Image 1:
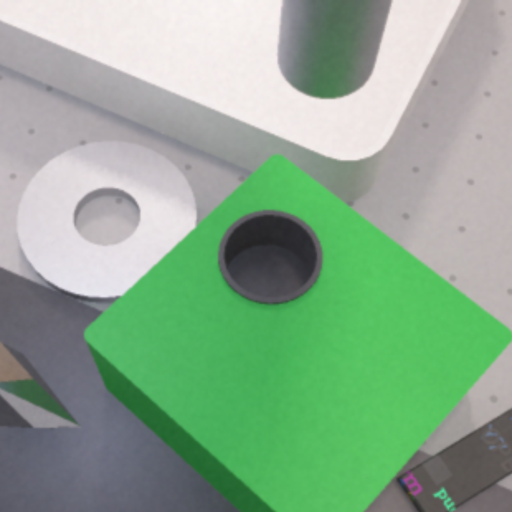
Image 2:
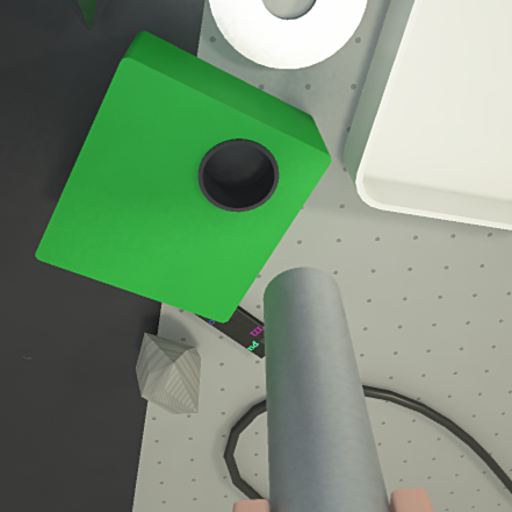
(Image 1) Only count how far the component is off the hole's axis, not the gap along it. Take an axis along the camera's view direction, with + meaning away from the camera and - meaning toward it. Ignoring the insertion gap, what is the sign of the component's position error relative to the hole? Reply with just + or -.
+
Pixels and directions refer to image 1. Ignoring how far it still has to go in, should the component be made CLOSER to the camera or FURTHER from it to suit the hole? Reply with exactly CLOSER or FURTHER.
CLOSER
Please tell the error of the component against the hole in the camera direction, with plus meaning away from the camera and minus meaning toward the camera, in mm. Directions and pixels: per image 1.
+12.6 mm
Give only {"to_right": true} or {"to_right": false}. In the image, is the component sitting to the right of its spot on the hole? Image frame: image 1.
{"to_right": true}
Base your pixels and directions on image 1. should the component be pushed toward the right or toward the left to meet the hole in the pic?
toward the left
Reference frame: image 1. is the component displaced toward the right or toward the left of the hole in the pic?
toward the right
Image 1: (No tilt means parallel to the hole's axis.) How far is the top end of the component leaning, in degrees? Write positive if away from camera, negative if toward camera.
-3°
